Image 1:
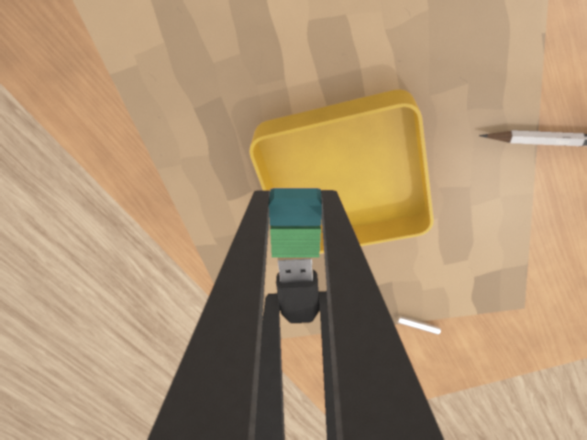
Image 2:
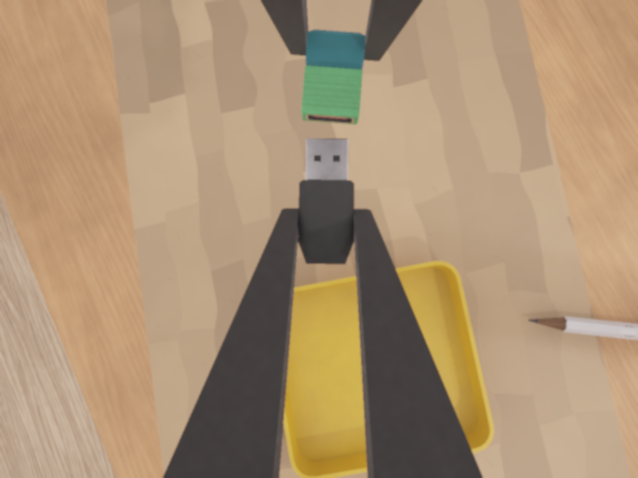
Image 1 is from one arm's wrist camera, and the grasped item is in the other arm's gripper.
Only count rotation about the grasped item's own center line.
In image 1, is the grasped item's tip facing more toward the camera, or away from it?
Toward
